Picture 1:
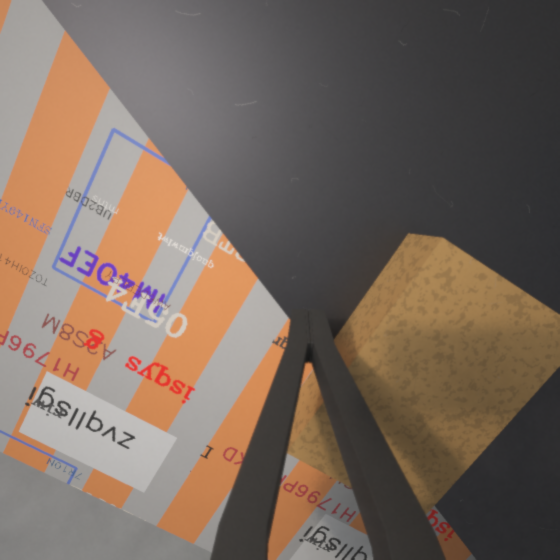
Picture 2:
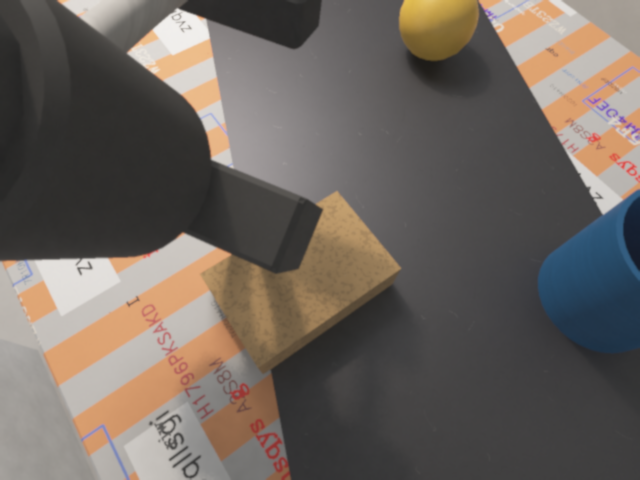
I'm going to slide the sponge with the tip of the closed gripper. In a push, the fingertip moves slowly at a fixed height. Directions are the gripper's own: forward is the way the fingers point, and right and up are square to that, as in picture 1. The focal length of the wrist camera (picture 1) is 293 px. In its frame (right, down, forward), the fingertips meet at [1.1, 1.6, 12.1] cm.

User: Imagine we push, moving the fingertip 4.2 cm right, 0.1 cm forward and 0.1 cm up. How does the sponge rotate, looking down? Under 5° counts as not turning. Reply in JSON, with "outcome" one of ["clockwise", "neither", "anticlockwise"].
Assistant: {"outcome": "clockwise"}

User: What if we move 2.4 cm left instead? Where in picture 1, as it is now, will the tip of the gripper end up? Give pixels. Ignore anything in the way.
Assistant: [249, 318]
